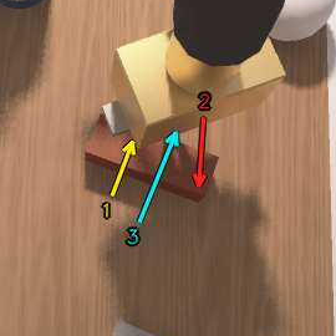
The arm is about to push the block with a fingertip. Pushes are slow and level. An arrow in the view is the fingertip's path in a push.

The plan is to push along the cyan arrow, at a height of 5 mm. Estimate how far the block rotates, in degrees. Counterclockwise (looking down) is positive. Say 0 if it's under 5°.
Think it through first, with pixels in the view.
The push goes from [139, 221] to [175, 133].
In the view, it goes mostly up.
The center of mass is at [150, 158].
The push's line passes right of the center of mass.
Pushing up, right of the center of mass, turns it counterclockwise.
Answer: 50
